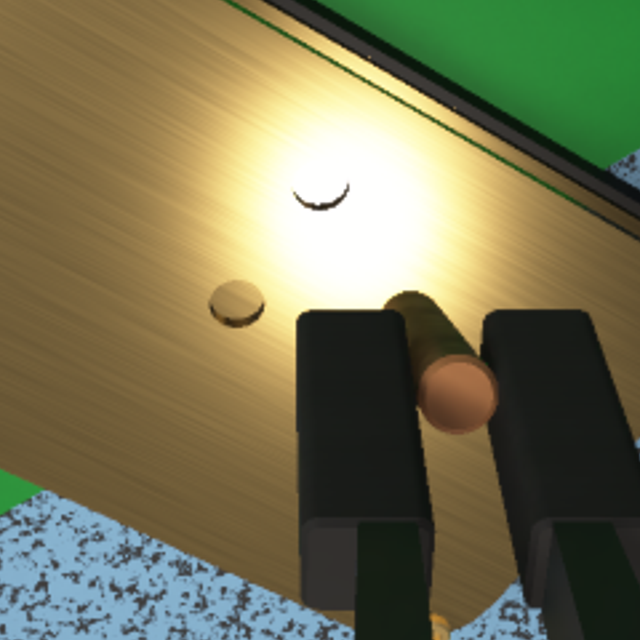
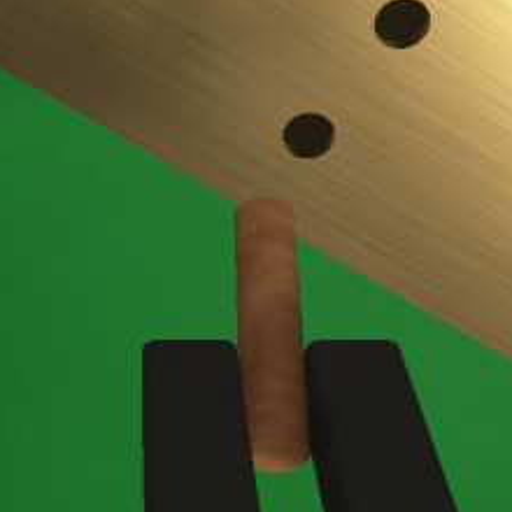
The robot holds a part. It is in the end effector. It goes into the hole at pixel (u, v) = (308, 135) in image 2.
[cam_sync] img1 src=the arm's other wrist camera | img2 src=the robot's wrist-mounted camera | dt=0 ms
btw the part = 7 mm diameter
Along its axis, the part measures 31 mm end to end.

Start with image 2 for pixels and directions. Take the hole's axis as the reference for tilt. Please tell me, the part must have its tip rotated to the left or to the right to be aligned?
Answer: To the left.
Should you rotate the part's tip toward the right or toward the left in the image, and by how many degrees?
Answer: Toward the left, 4°
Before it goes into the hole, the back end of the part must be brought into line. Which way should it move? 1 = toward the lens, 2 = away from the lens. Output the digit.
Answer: 1
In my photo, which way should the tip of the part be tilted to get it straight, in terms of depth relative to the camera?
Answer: Away from the camera
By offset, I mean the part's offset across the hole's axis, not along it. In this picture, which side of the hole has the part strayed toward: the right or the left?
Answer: It has strayed toward the left.
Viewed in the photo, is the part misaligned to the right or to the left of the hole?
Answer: Left
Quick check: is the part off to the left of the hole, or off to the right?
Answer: It's off to the left.
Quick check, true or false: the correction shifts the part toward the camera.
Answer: False
